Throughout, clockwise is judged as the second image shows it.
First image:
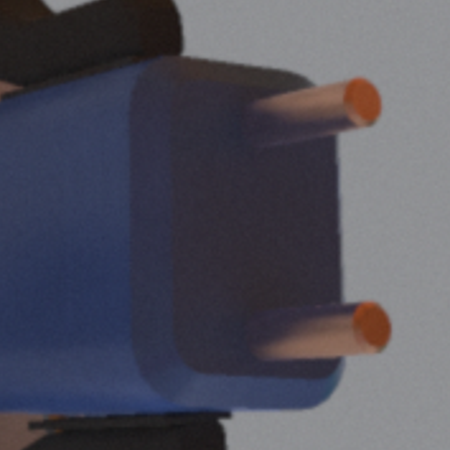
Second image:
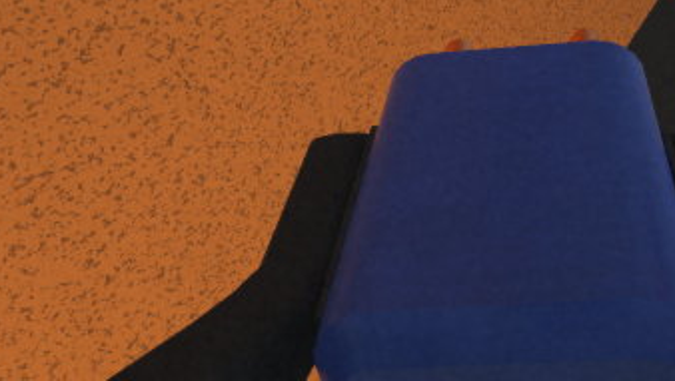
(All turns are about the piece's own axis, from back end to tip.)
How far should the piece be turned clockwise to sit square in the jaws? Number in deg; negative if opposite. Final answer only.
6
